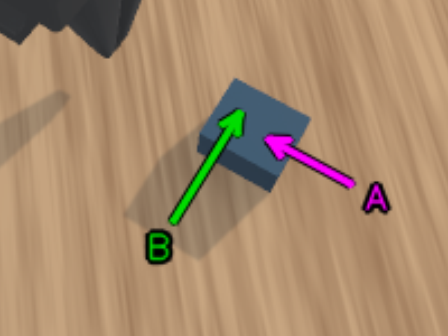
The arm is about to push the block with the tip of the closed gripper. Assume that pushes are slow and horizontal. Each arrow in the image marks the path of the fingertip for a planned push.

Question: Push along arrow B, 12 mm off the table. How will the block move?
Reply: It slides, and turns clockwise by about 50° (seen from above).
